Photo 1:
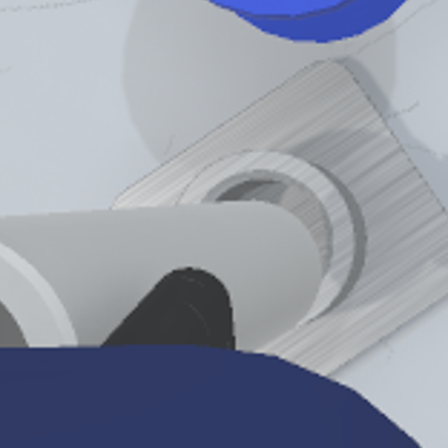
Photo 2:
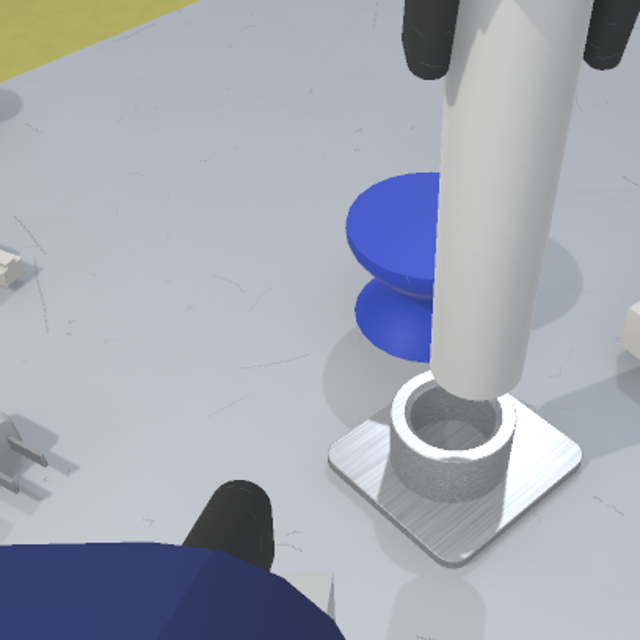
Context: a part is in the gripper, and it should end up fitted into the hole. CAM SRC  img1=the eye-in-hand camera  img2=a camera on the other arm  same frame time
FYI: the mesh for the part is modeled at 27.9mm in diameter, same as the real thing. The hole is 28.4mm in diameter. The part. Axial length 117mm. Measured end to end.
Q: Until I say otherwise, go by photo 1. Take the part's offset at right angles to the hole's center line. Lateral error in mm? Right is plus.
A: 4.1 mm
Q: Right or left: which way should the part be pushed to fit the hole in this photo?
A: It should be pushed to the left.
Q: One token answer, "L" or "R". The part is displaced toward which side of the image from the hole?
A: R
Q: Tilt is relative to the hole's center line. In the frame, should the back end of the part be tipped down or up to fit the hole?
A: up
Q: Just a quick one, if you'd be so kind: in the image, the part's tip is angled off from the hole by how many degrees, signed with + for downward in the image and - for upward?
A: -3°
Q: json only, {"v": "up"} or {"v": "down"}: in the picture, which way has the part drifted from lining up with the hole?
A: {"v": "down"}
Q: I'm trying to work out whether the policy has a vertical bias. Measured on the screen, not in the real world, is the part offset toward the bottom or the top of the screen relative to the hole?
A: Bottom
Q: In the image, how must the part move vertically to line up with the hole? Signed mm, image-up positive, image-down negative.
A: +5.5 mm
